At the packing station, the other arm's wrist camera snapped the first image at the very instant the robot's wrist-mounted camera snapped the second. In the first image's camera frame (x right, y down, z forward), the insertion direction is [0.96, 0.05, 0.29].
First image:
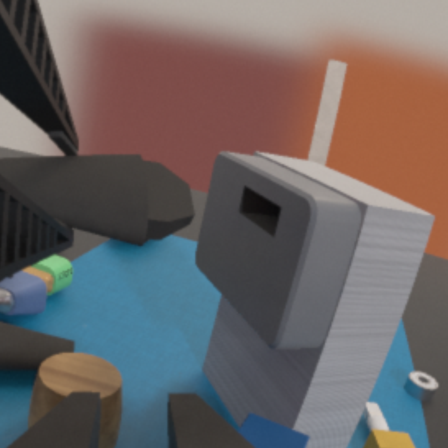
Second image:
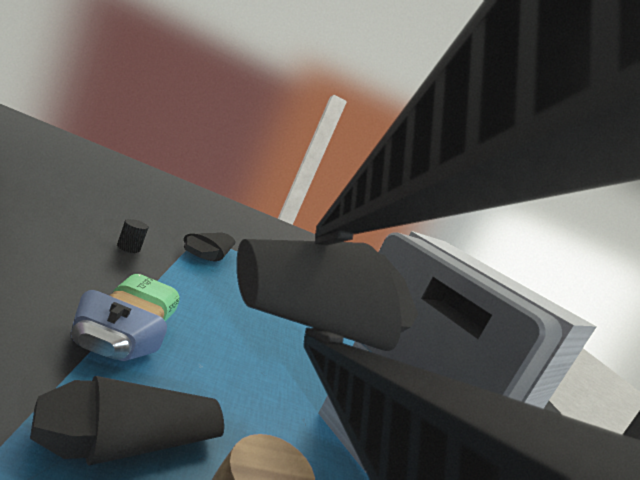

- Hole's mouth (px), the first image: (258, 209)
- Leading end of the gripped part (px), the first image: (189, 204)
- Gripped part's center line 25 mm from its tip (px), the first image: (124, 195)
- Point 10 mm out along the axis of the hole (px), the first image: (235, 207)
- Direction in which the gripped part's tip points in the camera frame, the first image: [0.97, 0.09, 0.23]
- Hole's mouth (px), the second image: (454, 306)
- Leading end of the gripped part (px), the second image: (405, 299)
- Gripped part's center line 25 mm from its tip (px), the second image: (362, 291)
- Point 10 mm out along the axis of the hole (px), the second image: (442, 305)
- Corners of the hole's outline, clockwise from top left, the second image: (432, 276), (492, 315), (478, 339), (420, 298)
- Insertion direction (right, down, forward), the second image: [0.71, 0.16, 0.69]
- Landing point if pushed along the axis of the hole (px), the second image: (439, 302)
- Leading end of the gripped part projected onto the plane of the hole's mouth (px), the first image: (249, 210)
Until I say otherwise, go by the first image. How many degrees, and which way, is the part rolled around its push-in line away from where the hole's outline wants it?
31° clockwise.
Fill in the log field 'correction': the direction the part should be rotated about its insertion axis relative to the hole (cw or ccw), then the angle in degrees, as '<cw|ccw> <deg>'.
ccw 31
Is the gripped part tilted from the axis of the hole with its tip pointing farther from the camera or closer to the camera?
Closer
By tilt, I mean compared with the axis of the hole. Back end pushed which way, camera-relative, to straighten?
Toward the camera.
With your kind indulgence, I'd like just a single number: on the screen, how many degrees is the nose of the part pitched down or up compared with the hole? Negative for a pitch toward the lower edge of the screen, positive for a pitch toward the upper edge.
-2°
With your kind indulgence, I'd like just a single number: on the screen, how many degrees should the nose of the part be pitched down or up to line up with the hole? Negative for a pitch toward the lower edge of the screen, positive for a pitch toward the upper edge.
+2°
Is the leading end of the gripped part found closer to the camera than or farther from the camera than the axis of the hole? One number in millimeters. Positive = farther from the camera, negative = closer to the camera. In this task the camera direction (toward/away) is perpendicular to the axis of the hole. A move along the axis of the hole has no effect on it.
7
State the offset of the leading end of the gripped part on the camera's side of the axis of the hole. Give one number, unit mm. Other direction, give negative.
-7
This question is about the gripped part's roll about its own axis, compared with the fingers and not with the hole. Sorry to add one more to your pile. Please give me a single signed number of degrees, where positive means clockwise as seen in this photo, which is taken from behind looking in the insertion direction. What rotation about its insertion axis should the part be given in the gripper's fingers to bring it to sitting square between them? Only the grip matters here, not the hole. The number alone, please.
31
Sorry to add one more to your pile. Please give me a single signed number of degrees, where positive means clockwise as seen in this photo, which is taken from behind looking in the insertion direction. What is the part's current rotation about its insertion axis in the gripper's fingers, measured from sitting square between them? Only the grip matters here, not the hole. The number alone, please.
-31
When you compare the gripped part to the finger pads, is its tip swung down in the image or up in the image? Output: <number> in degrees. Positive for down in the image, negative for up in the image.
2
